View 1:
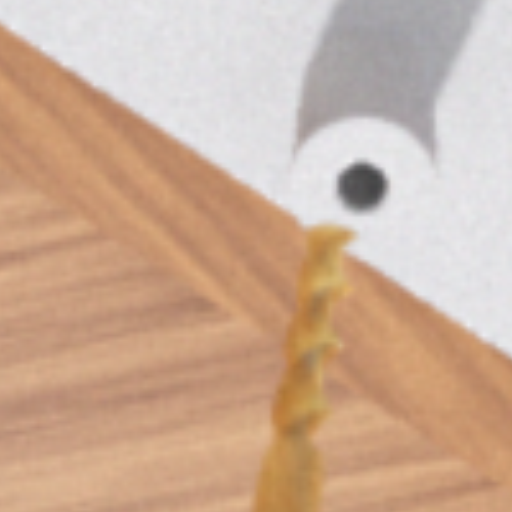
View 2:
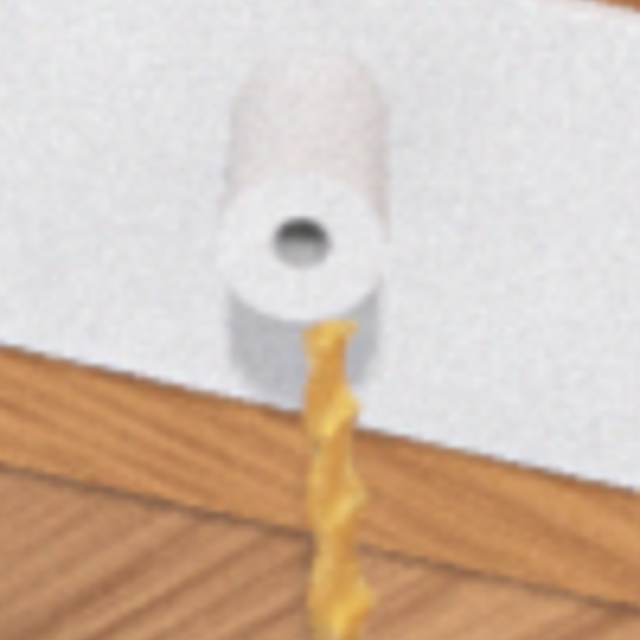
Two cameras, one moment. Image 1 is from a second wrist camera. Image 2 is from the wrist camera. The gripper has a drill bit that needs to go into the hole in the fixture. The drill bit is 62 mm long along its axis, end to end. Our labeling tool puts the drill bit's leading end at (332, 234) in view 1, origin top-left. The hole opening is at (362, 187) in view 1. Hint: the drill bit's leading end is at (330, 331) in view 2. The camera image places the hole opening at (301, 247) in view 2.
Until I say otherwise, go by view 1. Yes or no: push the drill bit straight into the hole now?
No. Swing the drill bit's tail end 3° to the far side, pivoting on its leading end. Move the drill bit 1.9 mm right and 0.8 mm to the far side. Then guide it straight in.
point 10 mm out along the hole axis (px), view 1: (359, 245)
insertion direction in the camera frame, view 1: [0.01, -0.44, 0.90]
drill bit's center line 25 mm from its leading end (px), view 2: (341, 584)
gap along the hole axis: 10.2 mm
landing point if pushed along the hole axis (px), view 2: (333, 251)
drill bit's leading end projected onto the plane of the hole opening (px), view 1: (337, 174)

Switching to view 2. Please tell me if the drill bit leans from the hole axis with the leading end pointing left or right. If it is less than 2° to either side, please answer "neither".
left

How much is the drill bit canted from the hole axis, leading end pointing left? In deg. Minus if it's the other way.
+3
